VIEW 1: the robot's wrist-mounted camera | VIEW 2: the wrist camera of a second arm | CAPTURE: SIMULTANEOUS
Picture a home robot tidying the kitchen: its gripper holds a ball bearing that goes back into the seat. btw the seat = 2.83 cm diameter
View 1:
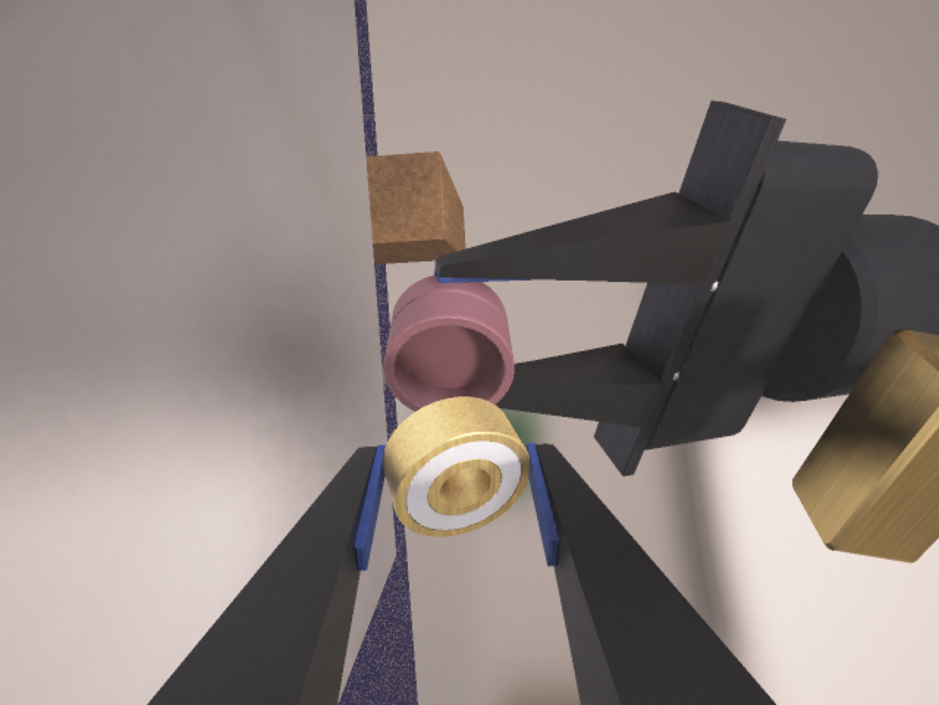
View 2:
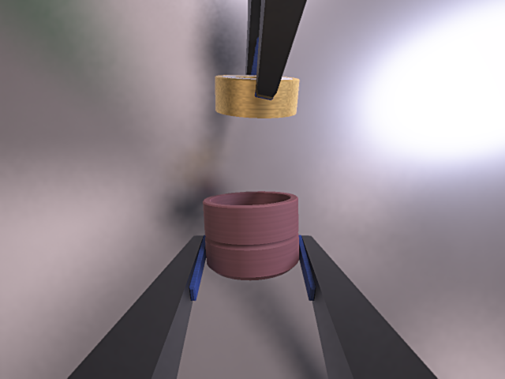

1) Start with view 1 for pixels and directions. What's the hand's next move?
Tilt the ball bearing's back end 17° to the left and 2° away from the viewer, pivoting on its leading end. Shift the ball bearing 3.1 mm away from the viewer. Then guide it straight in.
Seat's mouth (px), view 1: (449, 372)
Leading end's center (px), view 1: (448, 450)
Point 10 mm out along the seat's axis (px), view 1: (449, 397)
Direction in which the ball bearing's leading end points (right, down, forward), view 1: [-0.33, -0.53, 0.78]
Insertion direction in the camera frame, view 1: [-0.03, -0.59, 0.81]
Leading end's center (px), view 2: (256, 110)
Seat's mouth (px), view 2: (250, 197)
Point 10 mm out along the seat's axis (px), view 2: (249, 169)
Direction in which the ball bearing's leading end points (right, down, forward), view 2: [-0.03, 0.91, 0.41]
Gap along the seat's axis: 30.1 mm
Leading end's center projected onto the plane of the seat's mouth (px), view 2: (259, 197)
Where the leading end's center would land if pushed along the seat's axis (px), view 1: (449, 362)
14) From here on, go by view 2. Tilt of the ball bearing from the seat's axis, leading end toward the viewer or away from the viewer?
Away
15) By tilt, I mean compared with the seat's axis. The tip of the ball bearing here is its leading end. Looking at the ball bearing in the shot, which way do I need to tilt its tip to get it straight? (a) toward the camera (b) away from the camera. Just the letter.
a
